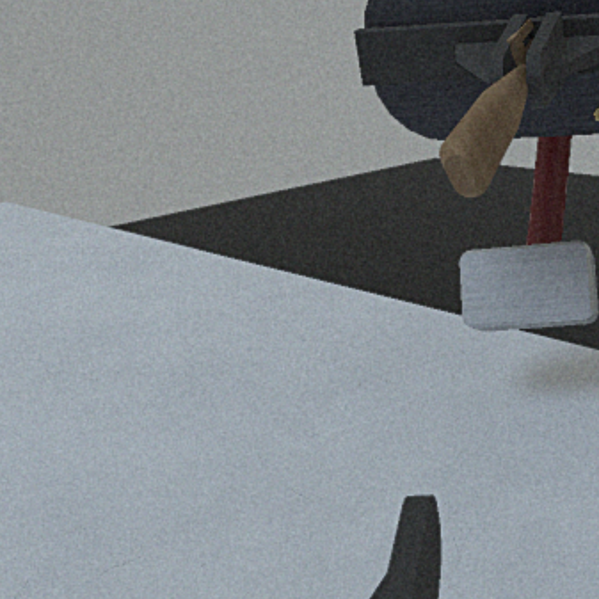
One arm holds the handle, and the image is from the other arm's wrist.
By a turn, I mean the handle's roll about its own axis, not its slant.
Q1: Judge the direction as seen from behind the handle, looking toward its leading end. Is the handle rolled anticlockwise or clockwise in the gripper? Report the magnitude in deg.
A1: 19° clockwise

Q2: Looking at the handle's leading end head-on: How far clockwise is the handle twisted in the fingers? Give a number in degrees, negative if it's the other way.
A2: -19
